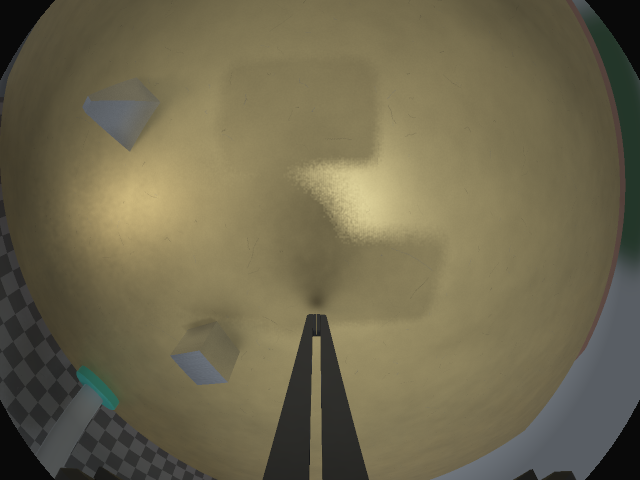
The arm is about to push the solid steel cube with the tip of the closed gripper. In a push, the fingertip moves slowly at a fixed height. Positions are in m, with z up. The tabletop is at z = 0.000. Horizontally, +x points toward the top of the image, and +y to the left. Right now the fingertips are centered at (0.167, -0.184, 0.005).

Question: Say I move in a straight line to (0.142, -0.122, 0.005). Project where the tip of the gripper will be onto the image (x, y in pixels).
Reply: (220, 342)

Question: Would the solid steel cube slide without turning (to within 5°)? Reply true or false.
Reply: true
